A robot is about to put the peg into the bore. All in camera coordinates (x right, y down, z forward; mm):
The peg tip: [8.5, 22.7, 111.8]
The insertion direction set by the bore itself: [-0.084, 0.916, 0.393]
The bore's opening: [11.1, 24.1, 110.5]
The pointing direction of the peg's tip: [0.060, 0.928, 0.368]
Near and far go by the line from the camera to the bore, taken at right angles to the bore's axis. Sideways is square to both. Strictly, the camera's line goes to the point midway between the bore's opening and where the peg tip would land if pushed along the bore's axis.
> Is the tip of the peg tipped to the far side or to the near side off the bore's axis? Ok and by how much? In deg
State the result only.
0°
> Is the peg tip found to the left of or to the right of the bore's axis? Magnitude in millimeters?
left, 2.9 mm
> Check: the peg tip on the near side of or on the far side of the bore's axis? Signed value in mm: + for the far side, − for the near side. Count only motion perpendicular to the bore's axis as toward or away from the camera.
1.3
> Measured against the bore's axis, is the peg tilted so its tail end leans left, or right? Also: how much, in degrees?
left, 8°
